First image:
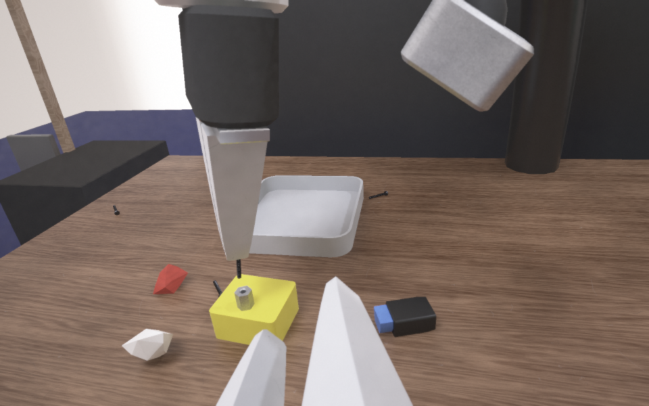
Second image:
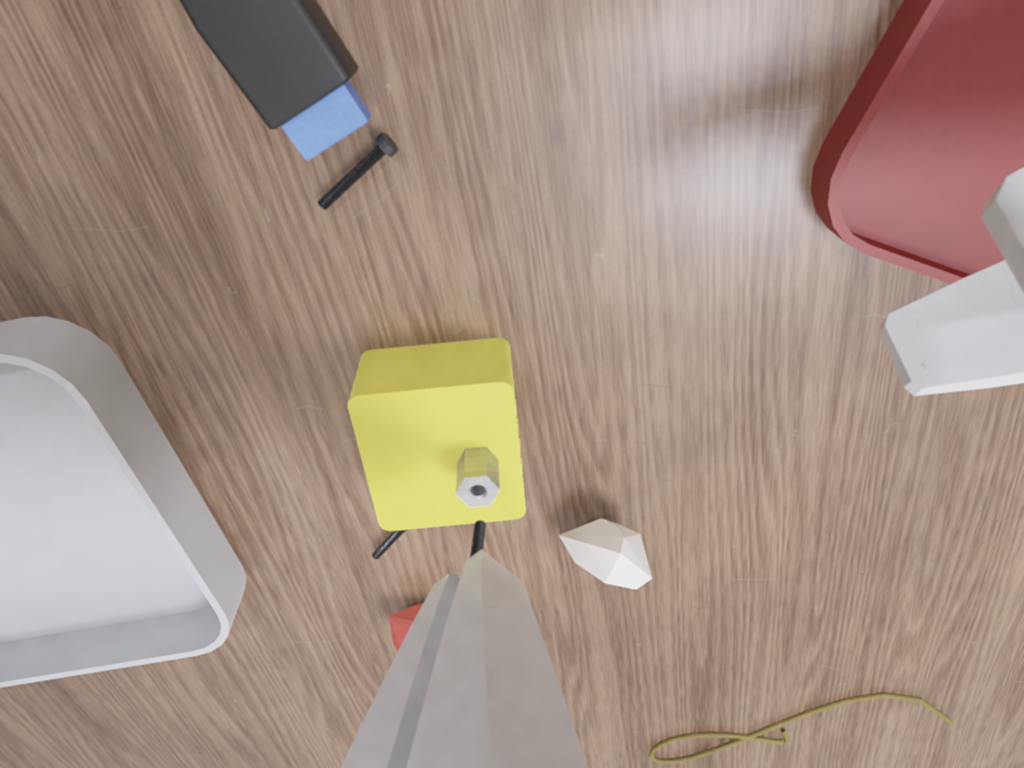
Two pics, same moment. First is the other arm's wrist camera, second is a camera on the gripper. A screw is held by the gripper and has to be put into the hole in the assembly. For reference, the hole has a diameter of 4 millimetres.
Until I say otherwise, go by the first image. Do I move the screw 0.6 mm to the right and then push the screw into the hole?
Not yet. Tilt the screw's tail end 7° to the left, pivoting on its tip. Then make that move, and push it straight in.
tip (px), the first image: (239, 277)
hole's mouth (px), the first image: (243, 291)
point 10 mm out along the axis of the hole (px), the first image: (240, 278)
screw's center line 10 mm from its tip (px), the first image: (238, 264)
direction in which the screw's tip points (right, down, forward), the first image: [-0.05, 0.91, 0.41]
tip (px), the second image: (480, 523)
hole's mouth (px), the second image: (477, 492)
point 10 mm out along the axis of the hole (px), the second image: (477, 519)
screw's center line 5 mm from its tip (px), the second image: (478, 537)
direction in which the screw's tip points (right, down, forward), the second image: [0.04, -0.46, 0.88]
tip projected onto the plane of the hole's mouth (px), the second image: (480, 492)
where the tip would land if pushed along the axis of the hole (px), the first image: (242, 291)
